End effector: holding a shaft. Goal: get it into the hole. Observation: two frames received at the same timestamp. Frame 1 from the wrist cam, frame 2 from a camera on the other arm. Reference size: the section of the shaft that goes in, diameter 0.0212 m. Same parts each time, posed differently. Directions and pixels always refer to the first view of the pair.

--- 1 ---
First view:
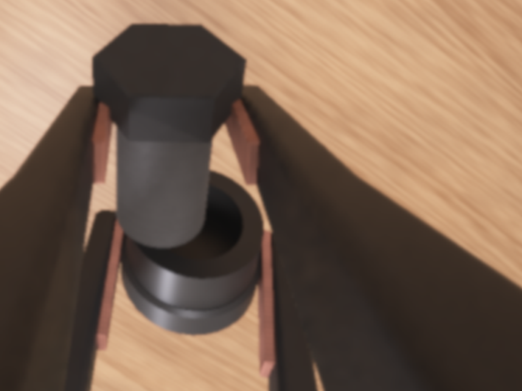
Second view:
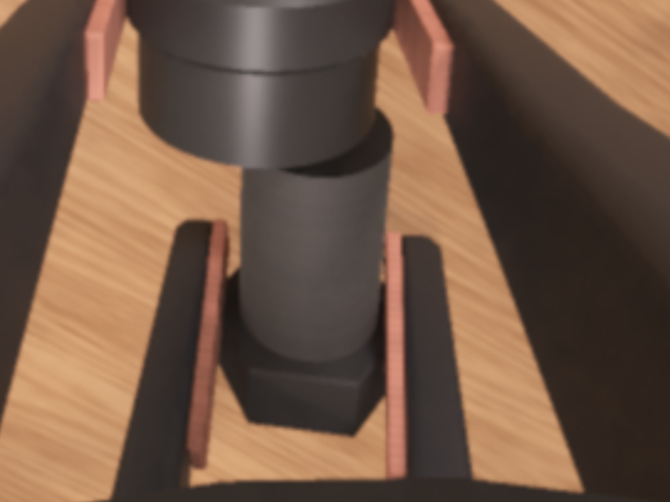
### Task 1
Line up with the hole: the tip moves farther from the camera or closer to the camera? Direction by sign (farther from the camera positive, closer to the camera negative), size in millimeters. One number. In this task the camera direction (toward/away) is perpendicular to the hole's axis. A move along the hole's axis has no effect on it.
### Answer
2
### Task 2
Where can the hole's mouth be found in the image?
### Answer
(195, 218)

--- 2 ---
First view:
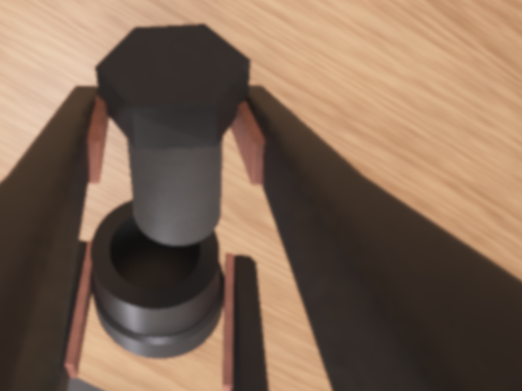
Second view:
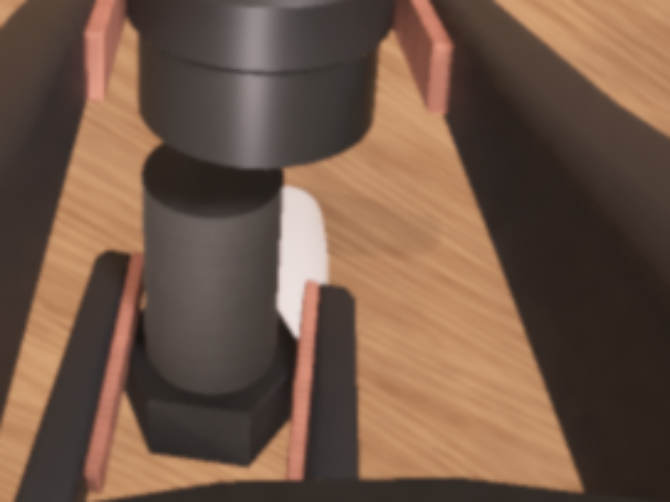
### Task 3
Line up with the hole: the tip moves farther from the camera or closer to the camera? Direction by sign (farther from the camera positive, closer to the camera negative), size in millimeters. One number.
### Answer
-2
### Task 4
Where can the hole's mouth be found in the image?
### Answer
(154, 248)

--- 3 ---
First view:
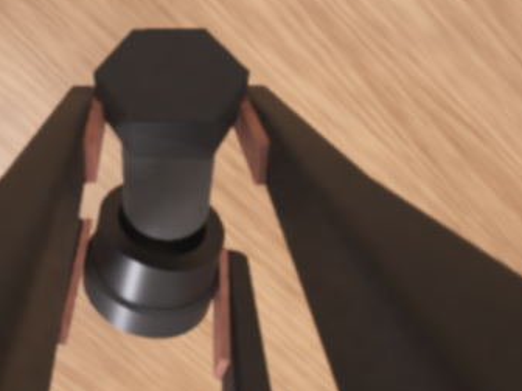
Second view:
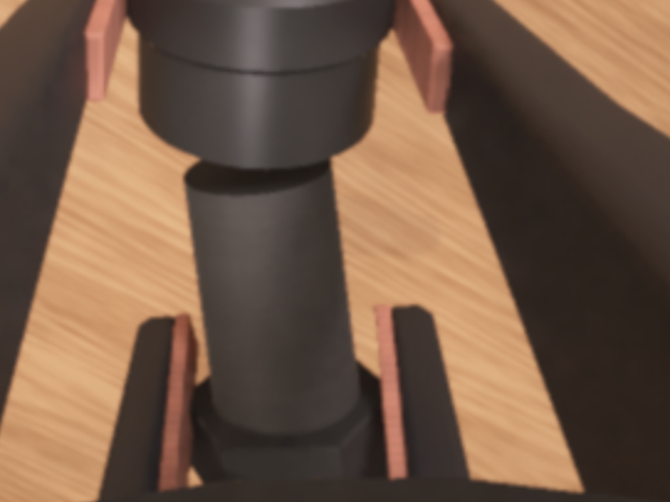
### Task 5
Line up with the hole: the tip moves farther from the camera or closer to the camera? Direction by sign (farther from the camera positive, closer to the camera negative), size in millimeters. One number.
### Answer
3
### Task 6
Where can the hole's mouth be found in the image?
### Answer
(161, 221)
